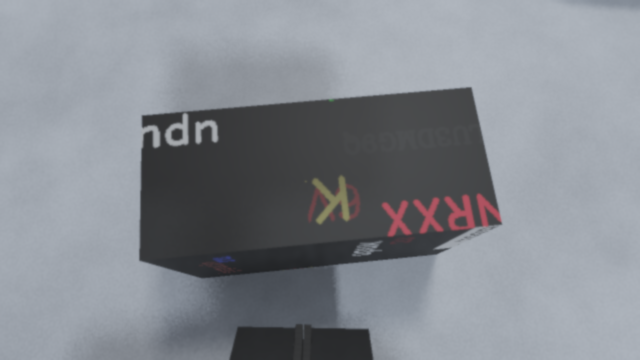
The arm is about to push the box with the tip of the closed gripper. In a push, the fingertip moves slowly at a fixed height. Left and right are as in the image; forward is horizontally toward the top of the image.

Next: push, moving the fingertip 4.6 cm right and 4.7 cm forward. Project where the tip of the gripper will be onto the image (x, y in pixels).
(466, 183)

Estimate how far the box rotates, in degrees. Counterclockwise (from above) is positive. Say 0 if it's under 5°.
26
